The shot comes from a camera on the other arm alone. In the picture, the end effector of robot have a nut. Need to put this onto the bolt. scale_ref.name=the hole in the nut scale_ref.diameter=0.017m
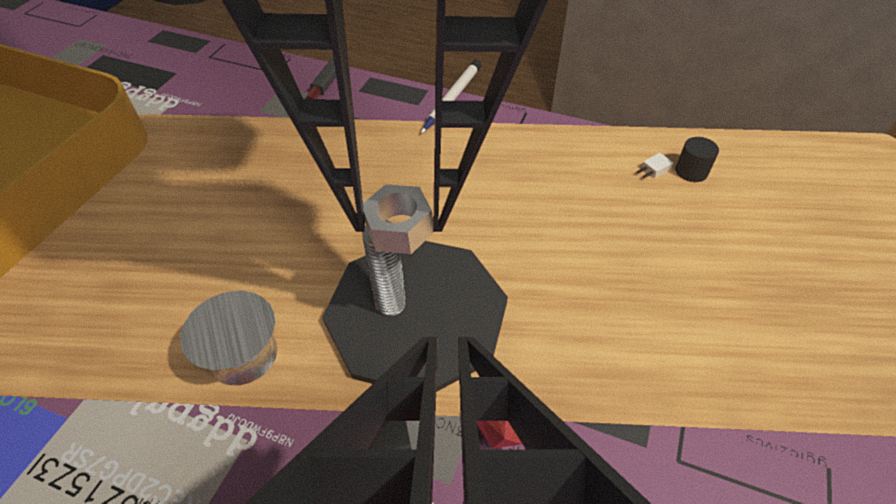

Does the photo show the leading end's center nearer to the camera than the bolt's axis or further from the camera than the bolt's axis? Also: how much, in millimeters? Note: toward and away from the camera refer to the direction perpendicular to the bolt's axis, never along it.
Nearer, 4.3 mm
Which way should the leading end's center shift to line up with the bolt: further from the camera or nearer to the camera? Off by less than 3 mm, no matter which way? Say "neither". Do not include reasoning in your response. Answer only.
Further
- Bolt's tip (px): (379, 231)
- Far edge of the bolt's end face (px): (378, 219)
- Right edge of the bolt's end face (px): (396, 229)
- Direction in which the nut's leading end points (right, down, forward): [0.05, 0.63, 0.77]
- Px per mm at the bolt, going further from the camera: 1.7
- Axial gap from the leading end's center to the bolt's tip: 4.5 mm
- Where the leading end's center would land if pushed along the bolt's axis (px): (400, 236)
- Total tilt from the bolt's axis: 2 degrees
